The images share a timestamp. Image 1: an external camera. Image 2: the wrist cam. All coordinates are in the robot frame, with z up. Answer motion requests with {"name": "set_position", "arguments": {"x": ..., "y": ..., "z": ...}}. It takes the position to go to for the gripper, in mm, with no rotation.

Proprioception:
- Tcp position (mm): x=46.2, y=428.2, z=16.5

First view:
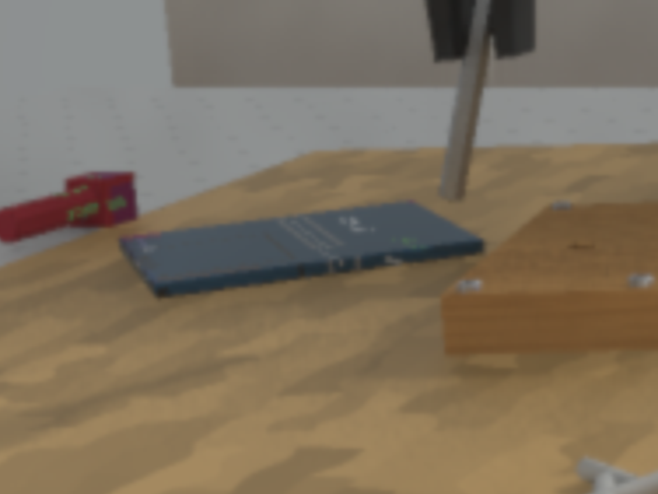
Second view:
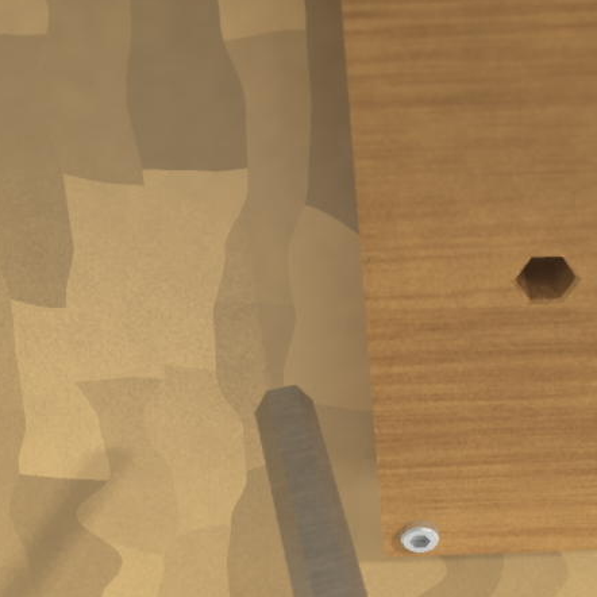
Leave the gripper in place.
{"name": "set_position", "arguments": {"x": 46.2, "y": 428.2, "z": 16.5}}
